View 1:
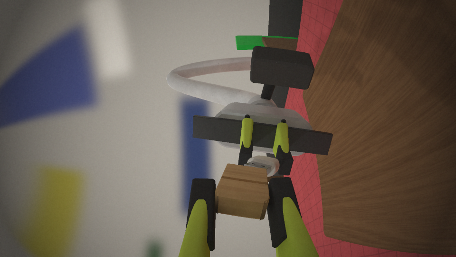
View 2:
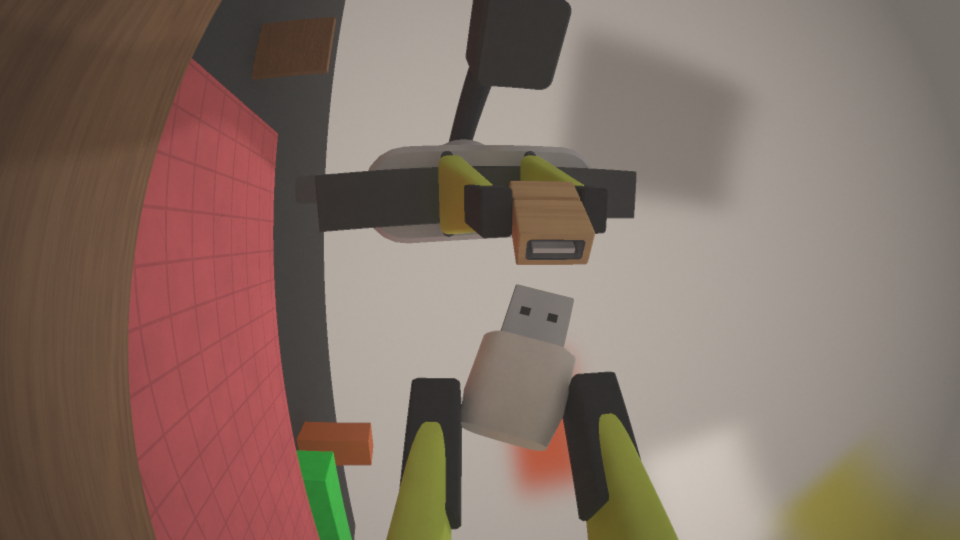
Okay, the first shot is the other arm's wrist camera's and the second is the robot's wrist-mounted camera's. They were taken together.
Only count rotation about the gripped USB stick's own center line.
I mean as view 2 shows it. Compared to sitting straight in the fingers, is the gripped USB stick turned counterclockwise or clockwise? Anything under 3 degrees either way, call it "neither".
neither
